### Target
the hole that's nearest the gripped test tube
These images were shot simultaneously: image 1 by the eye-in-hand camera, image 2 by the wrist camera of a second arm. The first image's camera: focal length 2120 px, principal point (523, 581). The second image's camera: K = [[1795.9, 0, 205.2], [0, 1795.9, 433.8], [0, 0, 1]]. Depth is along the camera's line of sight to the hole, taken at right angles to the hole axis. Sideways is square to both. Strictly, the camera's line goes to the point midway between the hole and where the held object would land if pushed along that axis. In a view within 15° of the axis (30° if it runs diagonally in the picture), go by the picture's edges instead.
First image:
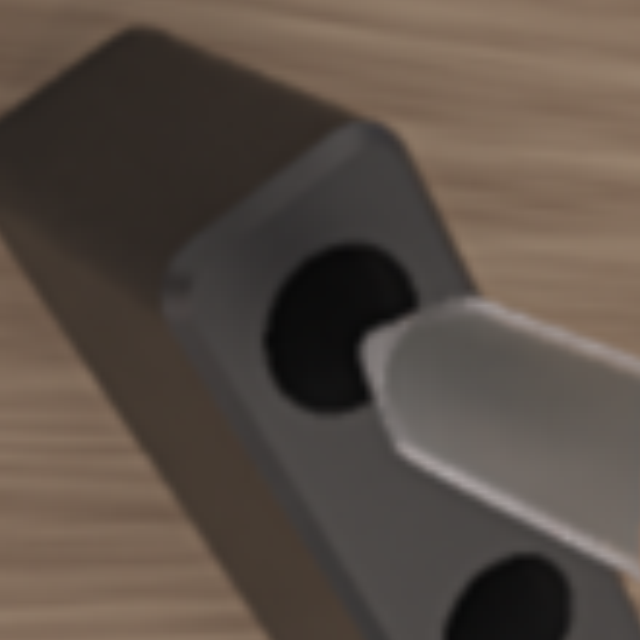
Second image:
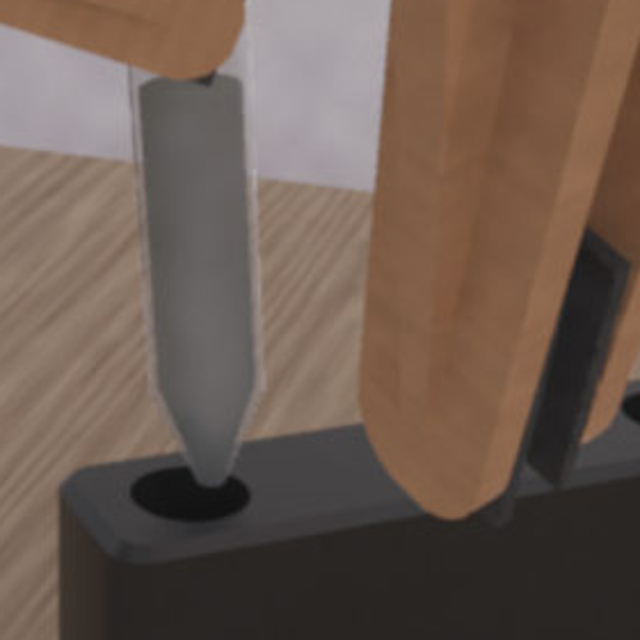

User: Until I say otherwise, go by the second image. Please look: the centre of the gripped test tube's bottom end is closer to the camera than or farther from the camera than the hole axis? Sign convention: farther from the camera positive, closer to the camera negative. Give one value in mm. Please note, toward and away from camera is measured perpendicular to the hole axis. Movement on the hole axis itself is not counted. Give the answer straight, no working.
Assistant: +3.8
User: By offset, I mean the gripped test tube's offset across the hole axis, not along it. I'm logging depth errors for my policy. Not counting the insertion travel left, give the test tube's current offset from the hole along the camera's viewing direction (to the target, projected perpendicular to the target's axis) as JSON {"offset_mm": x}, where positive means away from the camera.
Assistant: {"offset_mm": 3.8}
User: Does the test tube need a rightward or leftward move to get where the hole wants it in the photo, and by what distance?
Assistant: Leftward, 3.0 mm
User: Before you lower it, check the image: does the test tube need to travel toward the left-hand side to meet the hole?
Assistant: Yes
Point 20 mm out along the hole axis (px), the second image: (195, 363)
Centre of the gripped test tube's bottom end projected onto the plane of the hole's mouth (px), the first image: (379, 350)
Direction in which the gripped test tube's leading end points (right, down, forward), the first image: [-0.54, -0.30, 0.78]
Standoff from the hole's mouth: 0.3 mm
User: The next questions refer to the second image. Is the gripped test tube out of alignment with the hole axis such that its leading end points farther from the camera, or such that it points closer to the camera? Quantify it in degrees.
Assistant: Farther, 1°
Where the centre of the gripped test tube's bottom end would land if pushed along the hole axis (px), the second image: (211, 482)
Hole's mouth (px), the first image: (343, 329)
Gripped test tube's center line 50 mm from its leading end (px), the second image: (193, 144)
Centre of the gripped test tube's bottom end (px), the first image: (381, 351)
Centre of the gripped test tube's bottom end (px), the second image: (212, 480)
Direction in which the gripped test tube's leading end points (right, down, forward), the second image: [0.05, 0.90, 0.44]
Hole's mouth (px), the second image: (190, 493)
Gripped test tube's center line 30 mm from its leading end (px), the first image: (551, 427)
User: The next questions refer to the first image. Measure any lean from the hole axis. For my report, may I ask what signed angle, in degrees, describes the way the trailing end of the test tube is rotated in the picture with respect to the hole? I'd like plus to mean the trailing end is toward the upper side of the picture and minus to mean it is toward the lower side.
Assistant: +3°
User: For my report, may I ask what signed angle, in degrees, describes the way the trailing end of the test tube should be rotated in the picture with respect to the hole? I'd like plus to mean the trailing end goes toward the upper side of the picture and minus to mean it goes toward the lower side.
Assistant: -3°
